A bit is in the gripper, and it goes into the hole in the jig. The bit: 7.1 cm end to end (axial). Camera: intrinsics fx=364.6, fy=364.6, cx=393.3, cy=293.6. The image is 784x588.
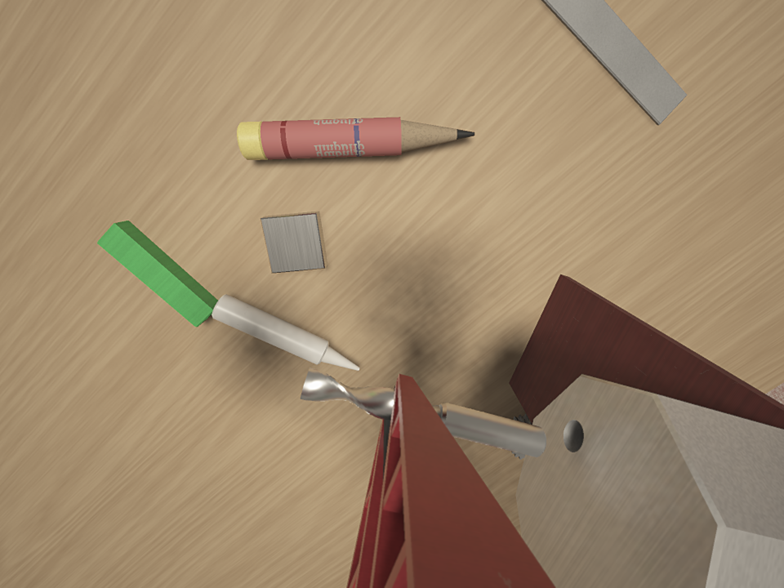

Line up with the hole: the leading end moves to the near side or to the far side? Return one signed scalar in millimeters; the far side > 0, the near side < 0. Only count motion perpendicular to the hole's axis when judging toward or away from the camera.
-3.6

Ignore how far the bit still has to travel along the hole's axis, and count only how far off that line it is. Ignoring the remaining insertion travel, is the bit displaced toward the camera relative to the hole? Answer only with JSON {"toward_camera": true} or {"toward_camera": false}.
{"toward_camera": false}

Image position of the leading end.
[539, 442]

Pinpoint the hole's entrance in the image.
[573, 435]

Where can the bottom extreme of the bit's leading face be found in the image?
[538, 454]

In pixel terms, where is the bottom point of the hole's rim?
[571, 452]

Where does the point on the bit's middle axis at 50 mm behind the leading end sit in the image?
[379, 401]

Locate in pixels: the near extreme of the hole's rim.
[583, 438]

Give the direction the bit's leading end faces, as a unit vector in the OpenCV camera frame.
[0.96, 0.27, 0.11]

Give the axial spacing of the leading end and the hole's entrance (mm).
8.1 mm

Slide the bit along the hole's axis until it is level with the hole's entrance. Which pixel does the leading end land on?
[564, 448]

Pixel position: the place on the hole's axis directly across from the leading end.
[548, 429]
